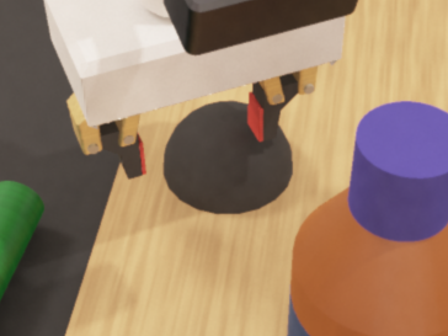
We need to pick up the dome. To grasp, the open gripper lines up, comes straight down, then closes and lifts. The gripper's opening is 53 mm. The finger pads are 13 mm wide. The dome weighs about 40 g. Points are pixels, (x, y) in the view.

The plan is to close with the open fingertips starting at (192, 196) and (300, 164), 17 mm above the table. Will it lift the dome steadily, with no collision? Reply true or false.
false
